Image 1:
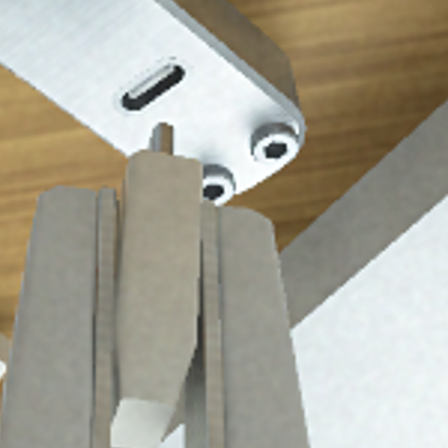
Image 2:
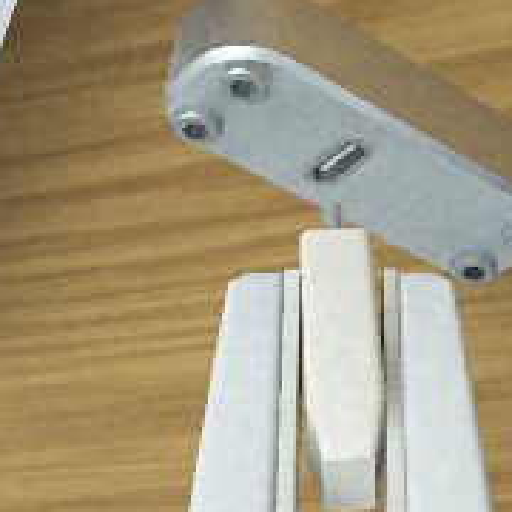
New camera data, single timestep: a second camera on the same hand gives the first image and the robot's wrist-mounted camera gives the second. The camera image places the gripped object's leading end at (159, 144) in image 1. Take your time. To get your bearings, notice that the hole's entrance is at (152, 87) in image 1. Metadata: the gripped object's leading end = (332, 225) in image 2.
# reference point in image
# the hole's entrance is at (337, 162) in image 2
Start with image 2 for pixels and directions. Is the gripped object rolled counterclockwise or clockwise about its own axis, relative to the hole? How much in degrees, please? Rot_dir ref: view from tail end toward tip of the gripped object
Counterclockwise, 38°
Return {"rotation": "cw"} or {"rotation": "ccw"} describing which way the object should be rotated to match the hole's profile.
{"rotation": "cw"}
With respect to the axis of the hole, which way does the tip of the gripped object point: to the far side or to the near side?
Far side
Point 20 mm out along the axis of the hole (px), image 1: (168, 213)
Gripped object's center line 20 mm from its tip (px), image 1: (148, 293)
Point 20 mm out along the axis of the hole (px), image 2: (324, 301)
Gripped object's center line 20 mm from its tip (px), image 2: (341, 362)
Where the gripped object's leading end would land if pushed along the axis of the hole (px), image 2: (338, 162)
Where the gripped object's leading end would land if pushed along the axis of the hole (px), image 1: (151, 87)
